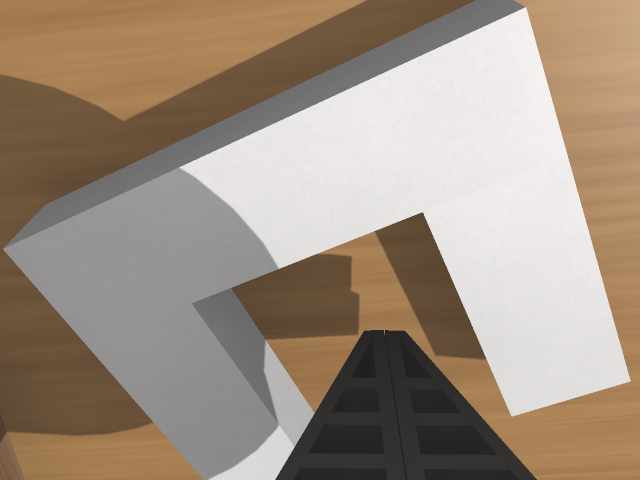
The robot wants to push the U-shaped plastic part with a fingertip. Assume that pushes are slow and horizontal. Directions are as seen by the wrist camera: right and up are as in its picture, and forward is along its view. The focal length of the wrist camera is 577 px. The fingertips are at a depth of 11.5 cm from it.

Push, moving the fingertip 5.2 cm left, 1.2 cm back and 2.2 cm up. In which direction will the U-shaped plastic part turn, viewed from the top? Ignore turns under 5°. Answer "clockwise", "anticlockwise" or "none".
clockwise

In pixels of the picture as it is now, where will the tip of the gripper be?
(101, 240)

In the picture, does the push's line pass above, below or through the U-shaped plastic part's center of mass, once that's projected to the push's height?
Below it

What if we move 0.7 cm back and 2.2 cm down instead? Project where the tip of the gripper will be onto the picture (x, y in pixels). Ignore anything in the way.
(387, 477)

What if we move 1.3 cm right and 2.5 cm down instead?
(447, 475)

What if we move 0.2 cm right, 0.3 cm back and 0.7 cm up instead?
(396, 320)
